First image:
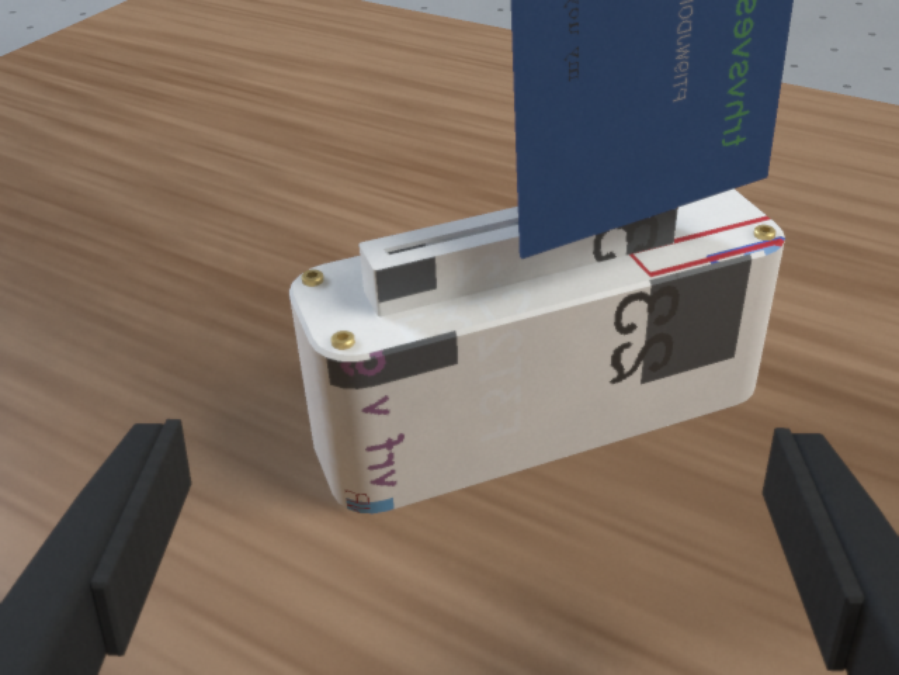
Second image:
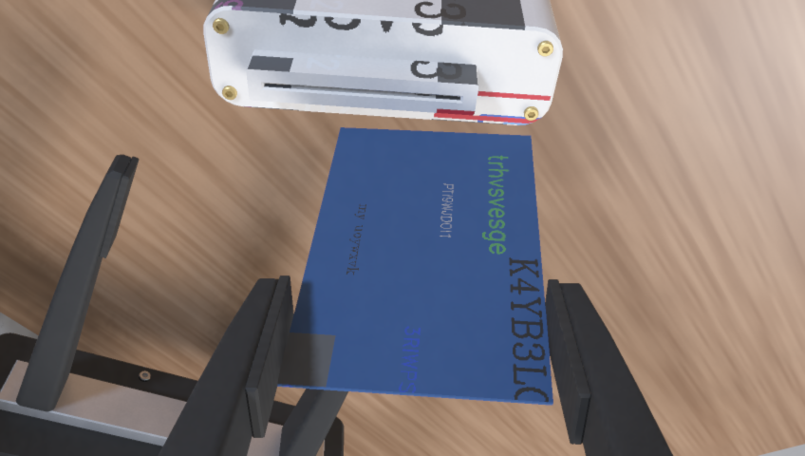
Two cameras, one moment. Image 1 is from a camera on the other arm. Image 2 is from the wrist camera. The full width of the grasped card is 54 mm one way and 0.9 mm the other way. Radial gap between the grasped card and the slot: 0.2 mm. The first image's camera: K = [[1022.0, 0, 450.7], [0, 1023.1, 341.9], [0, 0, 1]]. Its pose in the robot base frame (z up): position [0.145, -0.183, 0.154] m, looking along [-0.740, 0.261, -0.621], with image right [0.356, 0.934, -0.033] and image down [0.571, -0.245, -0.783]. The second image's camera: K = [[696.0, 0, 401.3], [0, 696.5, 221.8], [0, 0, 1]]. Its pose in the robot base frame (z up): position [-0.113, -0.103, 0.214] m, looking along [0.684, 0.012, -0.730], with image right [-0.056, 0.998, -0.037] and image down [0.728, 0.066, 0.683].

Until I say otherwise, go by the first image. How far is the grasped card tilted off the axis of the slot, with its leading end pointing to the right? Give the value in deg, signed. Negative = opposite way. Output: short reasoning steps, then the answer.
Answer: Leading end at (648, 216)
30 mm back along its center line: (657, 67)
If it were straight, that would be at (663, 64)
The difference has a component of 6.3 px to the left
At about 6.0 px/mm, that's 6.3 / 6.0 = 1.0 mm
Its tail end leans asin(1.0 / 30) = 2° that way, so its leading end points to the right
Answer: +2
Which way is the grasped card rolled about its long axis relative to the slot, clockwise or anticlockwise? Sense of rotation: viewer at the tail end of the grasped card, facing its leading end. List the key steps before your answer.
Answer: Across its leading end, its midline runs from (527, 256) to (760, 179)
Matched to the slot, that would run from (523, 252) to (765, 183)
So it's rolled about 4° anticlockwise
Answer: anticlockwise
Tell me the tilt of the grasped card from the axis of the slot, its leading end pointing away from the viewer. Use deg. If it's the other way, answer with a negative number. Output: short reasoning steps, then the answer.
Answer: Leading end at (648, 216)
30 mm back along its center line: (657, 67)
If it were straight, that would be at (663, 64)
The difference has a component of 2.4 px toward the viewer
At about 2.42 px/mm, that's 2.4 / 2.42 = 1.0 mm
Its tail end leans asin(1.0 / 30) = 2° that way, so its leading end points away from the viewer
Answer: +2
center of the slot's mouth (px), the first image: (523, 219)
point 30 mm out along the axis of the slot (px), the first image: (525, 70)
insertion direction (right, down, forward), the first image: [0.03, 0.78, 0.62]
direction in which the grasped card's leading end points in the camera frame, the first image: [0.07, 0.76, 0.64]
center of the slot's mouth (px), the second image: (362, 92)
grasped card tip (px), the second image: (434, 132)
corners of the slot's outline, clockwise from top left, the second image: (267, 84), (457, 97), (456, 101), (267, 88)
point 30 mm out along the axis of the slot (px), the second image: (352, 160)
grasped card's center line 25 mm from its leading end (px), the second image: (430, 190)
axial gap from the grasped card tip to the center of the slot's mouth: 1.4 mm
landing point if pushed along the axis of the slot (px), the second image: (434, 129)
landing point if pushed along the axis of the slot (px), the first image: (647, 223)
